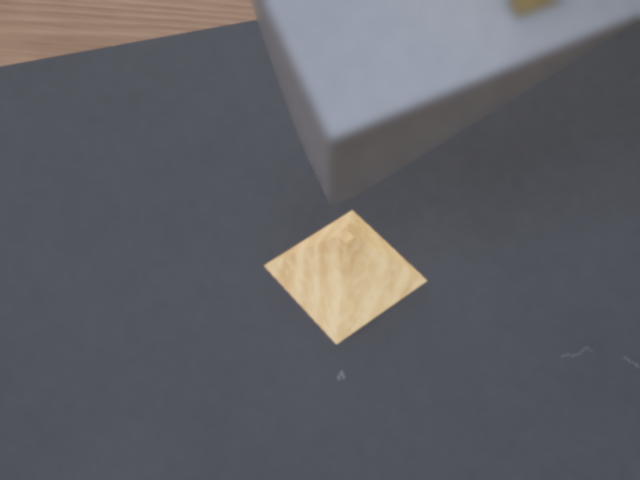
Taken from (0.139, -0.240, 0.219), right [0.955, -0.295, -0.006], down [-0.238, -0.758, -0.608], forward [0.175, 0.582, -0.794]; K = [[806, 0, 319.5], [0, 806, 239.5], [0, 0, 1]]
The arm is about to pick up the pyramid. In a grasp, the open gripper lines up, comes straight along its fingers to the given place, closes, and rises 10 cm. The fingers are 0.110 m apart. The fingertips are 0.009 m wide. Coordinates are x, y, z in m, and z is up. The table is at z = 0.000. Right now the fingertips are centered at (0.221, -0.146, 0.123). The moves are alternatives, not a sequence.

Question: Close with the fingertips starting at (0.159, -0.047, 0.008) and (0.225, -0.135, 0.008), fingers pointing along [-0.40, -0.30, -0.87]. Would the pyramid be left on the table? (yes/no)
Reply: yes

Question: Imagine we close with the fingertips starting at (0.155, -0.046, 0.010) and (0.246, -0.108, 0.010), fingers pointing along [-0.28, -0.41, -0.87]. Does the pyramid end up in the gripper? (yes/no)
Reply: no
